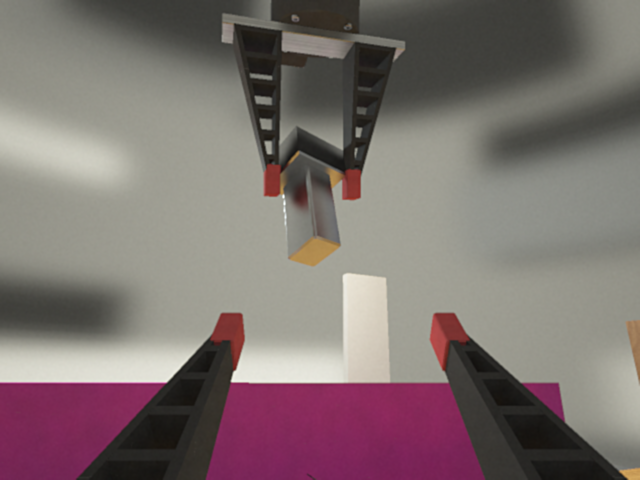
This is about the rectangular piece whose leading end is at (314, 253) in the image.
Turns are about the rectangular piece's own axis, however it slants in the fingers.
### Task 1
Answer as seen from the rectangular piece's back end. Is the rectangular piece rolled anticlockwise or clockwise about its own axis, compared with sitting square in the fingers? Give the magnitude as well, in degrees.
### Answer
Anticlockwise, 25°

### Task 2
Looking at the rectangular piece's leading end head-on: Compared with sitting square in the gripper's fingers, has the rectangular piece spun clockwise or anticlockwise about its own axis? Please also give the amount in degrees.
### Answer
Clockwise, 25°

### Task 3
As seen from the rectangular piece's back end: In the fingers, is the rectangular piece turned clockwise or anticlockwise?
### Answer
Anticlockwise

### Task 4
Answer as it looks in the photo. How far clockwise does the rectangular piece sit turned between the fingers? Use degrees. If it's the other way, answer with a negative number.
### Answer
25
